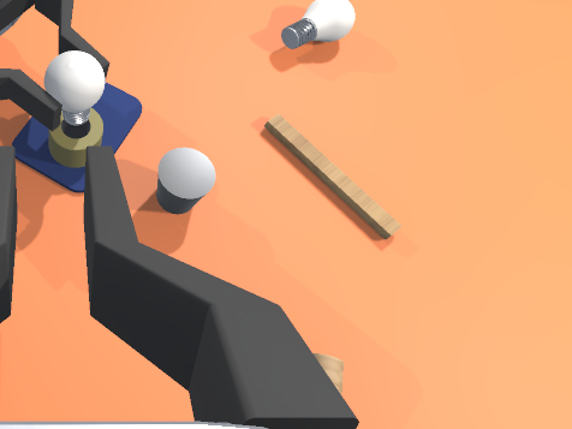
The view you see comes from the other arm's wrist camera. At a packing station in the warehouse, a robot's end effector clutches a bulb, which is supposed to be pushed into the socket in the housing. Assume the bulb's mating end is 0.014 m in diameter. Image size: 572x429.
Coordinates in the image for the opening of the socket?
(76, 126)

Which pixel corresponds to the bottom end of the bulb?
(76, 113)

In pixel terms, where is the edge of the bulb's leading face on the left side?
(62, 113)

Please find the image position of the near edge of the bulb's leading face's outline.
(75, 125)

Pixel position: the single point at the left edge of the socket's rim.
(61, 124)

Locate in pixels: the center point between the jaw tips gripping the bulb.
(80, 97)

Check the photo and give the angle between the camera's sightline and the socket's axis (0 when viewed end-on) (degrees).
31

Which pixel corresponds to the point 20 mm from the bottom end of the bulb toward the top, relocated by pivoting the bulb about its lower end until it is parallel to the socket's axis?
(77, 90)

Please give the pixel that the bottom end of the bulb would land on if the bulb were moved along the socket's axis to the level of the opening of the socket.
(75, 125)

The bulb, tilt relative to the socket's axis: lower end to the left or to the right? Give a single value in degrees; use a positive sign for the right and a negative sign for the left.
3

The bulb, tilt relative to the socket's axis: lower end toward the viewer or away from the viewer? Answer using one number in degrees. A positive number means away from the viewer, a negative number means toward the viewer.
4
